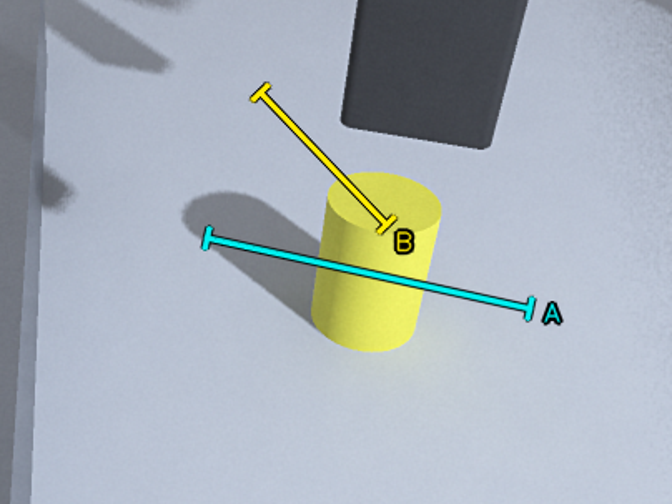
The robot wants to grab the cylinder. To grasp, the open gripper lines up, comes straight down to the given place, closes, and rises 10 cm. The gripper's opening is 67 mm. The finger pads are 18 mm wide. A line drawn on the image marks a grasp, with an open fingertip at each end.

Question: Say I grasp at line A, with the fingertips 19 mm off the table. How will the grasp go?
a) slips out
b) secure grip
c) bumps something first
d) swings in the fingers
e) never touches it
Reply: b
